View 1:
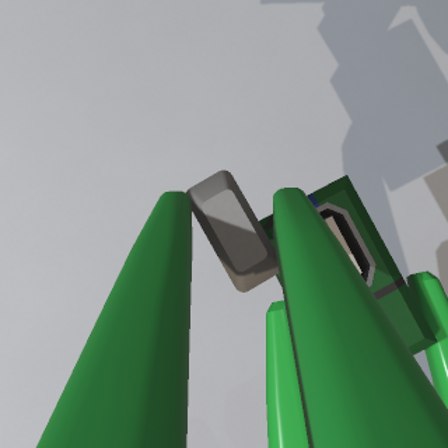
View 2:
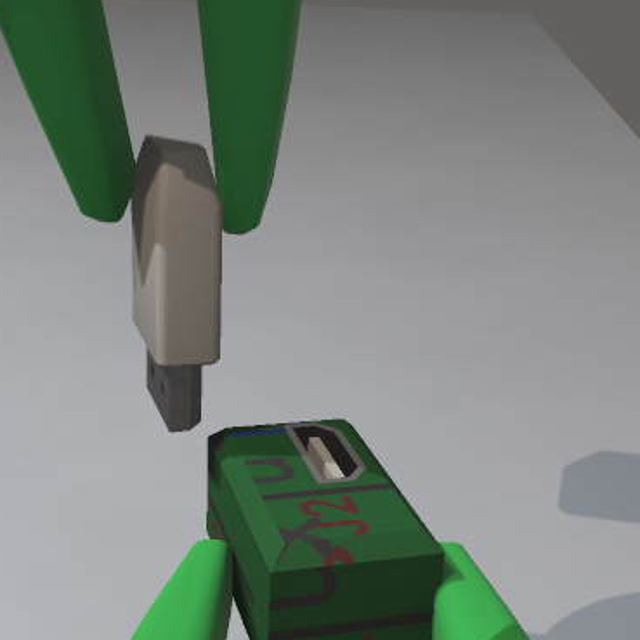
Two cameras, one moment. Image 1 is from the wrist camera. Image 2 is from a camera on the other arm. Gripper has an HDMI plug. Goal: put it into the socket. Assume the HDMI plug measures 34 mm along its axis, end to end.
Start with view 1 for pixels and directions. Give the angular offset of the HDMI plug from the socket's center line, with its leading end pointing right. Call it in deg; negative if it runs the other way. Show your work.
Leading end at (230, 231)
30 mm back along its center line: (233, 230)
If it were straight, that would be at (233, 230)
The difference has a component of 0.0 px left
At about 6.89 px/mm, that's 0.0 / 6.89 = 0.0 mm
Its rear end leans asin(0.0 / 30) = 0° that way
Answer: 0
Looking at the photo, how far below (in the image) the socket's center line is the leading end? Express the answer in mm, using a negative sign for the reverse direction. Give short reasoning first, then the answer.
Leading end at (230, 231), socket at (344, 246)
Gap along the axis ≈ 1.9 mm
Pushed straight in, it lands at (230, 231)
Its miss has a component of 14.5 px up in the image
Scale that way ≈ 5.7 px/mm
Offset = 14.5 / 5.7 = 2.5 mm
Answer: -2.5
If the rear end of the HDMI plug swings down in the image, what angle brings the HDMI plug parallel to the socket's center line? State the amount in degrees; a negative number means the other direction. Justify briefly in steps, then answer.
Leading end at (230, 231)
30 mm back along its center line: (233, 230)
If it were straight, that would be at (233, 230)
The difference has a component of 0.0 px up in the image
At about 6.99 px/mm, that's 0.0 / 6.99 = 0.0 mm
Its rear end leans asin(0.0 / 30) = 0° that way
Answer: 0
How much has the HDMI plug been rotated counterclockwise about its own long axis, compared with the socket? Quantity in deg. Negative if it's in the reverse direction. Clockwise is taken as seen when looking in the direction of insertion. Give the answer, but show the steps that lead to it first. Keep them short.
Across its leading end, its midline runs from (211, 196) to (250, 266)
Matched to the socket, that would run from (212, 196) to (249, 267)
So it's rolled about 2° counterclockwise
Answer: 2
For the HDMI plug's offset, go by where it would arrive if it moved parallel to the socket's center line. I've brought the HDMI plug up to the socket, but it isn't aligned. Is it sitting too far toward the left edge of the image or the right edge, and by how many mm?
The left edge, 20.2 mm
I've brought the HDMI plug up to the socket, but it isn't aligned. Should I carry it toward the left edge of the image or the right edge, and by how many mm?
The right edge, 20.2 mm
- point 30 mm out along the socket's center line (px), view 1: (371, 248)
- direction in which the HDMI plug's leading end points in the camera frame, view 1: [0.01, 0.17, 0.98]
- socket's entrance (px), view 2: (326, 450)
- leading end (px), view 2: (175, 408)
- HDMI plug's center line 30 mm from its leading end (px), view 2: (174, 174)
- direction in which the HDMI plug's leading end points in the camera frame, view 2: [-0.05, 0.92, 0.40]
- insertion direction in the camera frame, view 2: [-0.05, 0.92, 0.40]
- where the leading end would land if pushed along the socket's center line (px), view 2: (175, 422)
